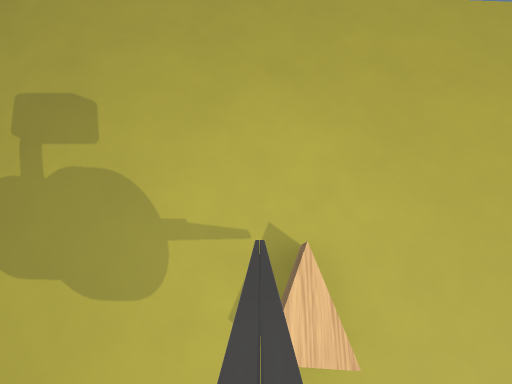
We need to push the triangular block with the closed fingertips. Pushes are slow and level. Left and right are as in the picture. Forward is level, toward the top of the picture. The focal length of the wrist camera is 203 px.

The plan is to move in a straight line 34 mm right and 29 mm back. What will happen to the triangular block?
It slides, and turns clockwise by about 25° (seen from above).

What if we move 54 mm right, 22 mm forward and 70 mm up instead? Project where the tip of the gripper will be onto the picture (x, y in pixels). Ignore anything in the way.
(377, 174)

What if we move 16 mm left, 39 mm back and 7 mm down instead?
(237, 299)

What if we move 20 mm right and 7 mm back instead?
(287, 251)
